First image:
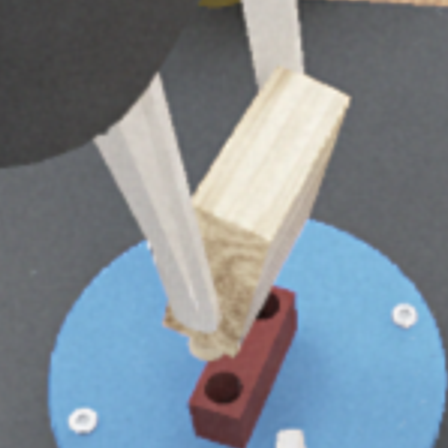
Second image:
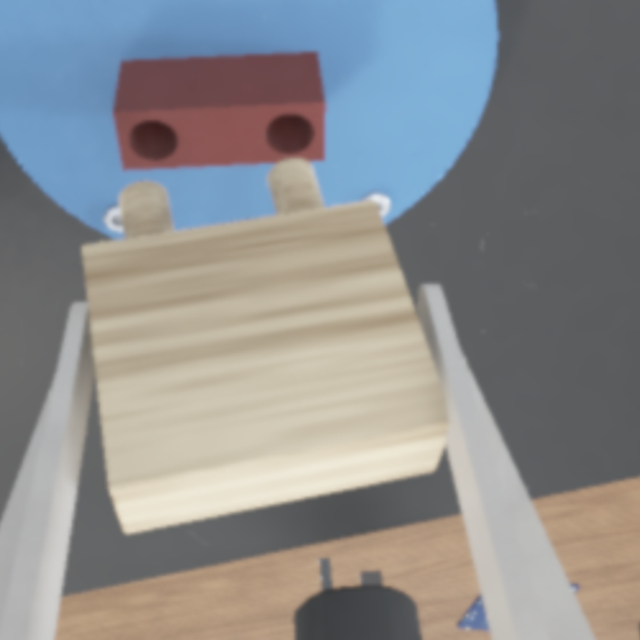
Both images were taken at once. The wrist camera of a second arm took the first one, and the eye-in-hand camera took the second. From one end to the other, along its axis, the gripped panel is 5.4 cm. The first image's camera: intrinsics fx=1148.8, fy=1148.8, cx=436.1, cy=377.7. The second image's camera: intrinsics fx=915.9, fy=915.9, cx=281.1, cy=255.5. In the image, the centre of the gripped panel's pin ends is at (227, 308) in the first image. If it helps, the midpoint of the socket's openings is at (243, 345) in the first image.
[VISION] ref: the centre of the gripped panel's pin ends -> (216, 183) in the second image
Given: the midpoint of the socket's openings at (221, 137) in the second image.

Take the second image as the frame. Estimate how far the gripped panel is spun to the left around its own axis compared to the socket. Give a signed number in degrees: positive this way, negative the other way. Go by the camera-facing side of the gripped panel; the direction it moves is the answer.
-1.0

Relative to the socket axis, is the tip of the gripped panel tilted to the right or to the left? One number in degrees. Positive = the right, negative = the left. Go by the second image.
-10.1

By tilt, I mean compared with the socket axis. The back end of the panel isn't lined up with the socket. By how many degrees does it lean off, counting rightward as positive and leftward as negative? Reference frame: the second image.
+10.1°

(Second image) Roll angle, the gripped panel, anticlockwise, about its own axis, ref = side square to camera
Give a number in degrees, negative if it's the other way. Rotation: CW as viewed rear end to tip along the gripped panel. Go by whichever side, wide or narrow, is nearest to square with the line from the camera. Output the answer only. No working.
-6.4

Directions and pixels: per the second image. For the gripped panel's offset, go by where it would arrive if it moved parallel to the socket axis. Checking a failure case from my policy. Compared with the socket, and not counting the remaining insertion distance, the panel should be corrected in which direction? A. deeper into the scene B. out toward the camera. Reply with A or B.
A

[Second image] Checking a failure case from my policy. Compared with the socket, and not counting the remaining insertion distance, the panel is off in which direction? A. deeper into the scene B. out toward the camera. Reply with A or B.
B

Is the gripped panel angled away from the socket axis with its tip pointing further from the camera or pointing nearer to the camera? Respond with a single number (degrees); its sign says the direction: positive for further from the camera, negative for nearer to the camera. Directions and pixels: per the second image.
-11.1

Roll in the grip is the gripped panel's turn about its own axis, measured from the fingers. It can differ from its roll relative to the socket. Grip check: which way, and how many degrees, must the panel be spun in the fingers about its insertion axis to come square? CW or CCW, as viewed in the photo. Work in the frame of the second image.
CCW 2.0°

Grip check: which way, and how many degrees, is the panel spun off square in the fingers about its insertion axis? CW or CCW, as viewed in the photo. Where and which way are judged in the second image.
CW 2.0°

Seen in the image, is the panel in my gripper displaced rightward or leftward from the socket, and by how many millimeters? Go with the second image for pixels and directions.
Leftward, 0.9 mm
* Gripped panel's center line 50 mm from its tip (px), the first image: (271, 159)
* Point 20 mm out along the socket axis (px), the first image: (237, 300)
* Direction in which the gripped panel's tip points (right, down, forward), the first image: [-0.31, 0.55, 0.78]
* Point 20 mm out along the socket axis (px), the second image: (222, 206)
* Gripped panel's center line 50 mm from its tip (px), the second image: (279, 453)
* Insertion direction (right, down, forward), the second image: [-0.05, -0.68, 0.73]
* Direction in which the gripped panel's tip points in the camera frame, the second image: [-0.21, -0.79, 0.57]
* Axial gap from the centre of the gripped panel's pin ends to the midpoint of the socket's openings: 16.5 mm
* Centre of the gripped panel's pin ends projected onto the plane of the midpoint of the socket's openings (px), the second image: (217, 127)
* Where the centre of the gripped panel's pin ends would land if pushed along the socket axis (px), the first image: (233, 345)

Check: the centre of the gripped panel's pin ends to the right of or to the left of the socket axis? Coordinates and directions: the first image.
Left

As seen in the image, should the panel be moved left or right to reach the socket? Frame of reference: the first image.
Right
